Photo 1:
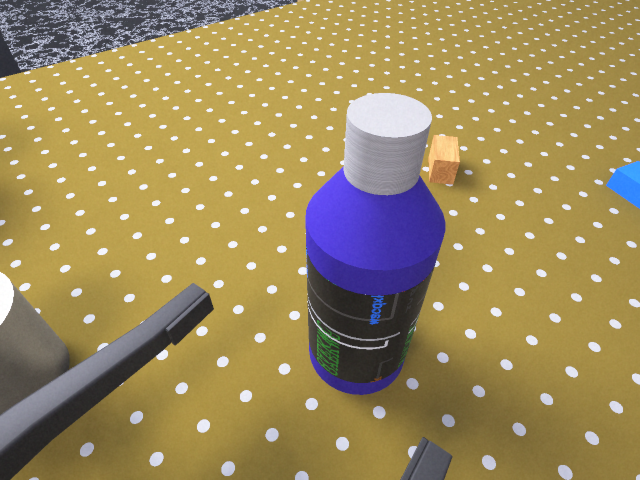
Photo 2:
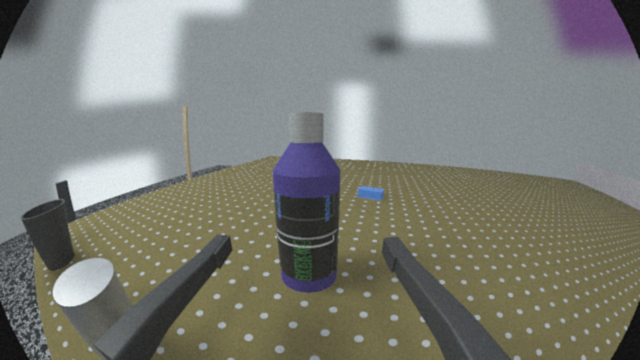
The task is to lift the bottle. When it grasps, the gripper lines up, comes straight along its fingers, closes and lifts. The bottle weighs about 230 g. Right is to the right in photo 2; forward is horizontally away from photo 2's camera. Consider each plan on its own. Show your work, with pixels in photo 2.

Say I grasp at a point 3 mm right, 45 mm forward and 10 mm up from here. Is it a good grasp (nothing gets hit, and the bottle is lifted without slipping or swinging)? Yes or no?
Open fingertips: (251, 207) and (372, 208)
Their height above the table: 77 mm
Way in: clear.
The fingers overlap it by 21 mm from their tips.
Width at the pads: 54 mm
Once gripped, the pads press on it about 15° from head-on.
Weight: about 230 g
Center of mass: (307, 217)
The pads can hold that.
Answer: Yes

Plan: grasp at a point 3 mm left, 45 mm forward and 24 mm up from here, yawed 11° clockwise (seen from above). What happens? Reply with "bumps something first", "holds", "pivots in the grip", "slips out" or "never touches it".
Open fingertips: (248, 189) and (369, 196)
Their height above the table: 91 mm
Way in: clear.
The fingers overlap it by 21 mm from their tips.
Width at the pads: 54 mm
Once gripped, the pads press on it about 15° from head-on.
Weight: about 230 g
Center of mass: (307, 217)
The pads can hold that.
Answer: holds

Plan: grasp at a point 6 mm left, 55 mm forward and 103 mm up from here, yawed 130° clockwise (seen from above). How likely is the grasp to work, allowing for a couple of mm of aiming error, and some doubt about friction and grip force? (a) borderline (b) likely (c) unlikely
Open fingertips: (244, 92) and (338, 103)
Their height above the table: 170 mm
Way in: clear.
Between the pads: nothing. They close 8 mm to the side of it.
Answer: c

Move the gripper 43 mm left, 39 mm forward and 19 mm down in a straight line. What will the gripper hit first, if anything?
Path of the gripper's tip: (305, 246) to (261, 240)
Height above the table: 67 mm to 48 mm
After 51 mm, a finger hits the bottle at (329, 237).
Answer: The bottle

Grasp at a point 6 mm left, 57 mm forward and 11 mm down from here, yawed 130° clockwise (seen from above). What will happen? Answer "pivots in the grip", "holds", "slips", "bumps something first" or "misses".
Open fingertips: (256, 244) and (336, 208)
Their height above the table: 57 mm
Way in: clear.
The fingers overlap it by 22 mm from their tips.
Width at the pads: 54 mm
Once gripped, the pads press on it about 15° from head-on.
Weight: about 230 g
Center of mass: (307, 217)
The pads can hold that.
Answer: holds

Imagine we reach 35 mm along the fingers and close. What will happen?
Open fingertips: (246, 222) and (371, 223)
Their height above the table: 67 mm
Way in: clear.
The fingers overlap it by 11 mm from their tips.
They meet a corner or a slope.
That's too steep for friction to hold.
Answer: It slips out as the fingers close.
